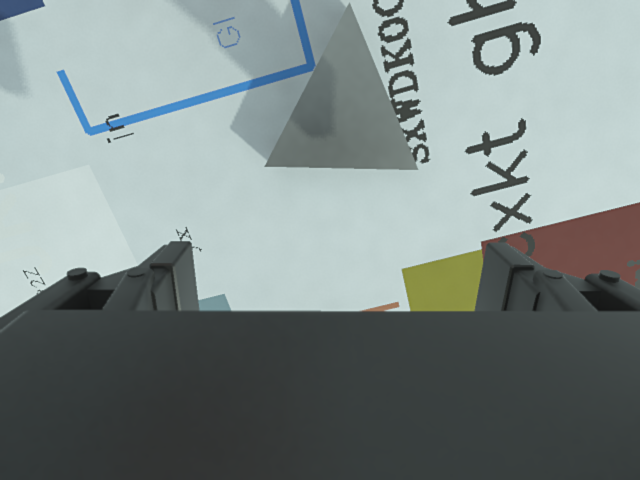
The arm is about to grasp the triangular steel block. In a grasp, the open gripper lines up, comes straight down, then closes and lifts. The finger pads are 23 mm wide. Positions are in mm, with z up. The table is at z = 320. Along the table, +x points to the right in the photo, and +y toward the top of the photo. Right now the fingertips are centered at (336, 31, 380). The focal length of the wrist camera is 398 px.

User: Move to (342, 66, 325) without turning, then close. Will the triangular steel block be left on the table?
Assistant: No.

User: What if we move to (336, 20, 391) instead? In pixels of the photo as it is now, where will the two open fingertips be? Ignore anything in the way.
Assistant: (190, 324) and (488, 324)

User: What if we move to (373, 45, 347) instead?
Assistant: (309, 205) and (545, 207)

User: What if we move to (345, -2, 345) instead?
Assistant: (247, 307) and (457, 308)

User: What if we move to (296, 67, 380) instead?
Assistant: (43, 169) and (361, 172)
